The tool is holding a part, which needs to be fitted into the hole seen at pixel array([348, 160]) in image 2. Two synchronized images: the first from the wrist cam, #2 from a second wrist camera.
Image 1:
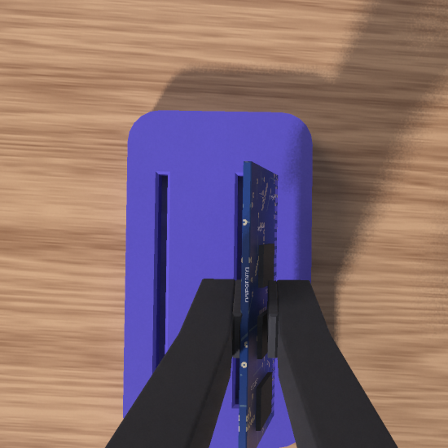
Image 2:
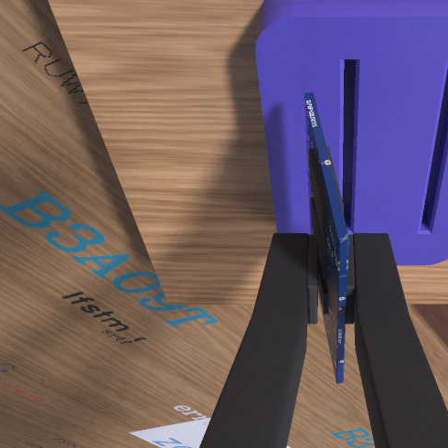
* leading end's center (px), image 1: [272, 294]
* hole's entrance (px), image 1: [240, 289]
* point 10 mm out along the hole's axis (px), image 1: [239, 294]
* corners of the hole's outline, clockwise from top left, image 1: [237, 176], [246, 176], [243, 404], [234, 404]
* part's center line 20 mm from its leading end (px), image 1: [256, 305]
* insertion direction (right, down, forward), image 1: [-0.04, 0.02, 1.00]
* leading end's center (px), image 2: [312, 187]
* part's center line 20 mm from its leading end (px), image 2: [329, 268]
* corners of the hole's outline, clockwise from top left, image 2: [344, 63], [356, 63], [350, 232], [342, 232]
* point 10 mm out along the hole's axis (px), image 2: [348, 196]
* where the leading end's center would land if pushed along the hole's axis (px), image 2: [312, 159]
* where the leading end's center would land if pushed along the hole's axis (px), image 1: [271, 291]
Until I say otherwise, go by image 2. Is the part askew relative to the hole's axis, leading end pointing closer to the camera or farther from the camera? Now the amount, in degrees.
0 deg
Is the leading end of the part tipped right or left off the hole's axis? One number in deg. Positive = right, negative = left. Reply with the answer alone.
-11
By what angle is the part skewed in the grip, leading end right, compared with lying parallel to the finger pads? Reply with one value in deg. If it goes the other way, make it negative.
-11
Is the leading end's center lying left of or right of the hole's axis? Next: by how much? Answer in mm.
7.7 mm left
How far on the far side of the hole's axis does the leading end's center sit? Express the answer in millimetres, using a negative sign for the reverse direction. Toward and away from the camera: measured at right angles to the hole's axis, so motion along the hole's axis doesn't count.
-0.2
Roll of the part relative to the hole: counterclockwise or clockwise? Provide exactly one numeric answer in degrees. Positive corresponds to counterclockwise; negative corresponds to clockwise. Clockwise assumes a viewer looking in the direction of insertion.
0
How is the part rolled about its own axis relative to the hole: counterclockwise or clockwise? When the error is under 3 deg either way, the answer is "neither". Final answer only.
neither
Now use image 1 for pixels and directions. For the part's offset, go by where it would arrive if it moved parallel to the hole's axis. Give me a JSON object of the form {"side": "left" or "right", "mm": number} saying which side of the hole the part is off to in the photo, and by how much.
{"side": "right", "mm": 7.7}
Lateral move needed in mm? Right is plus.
-7.7 mm
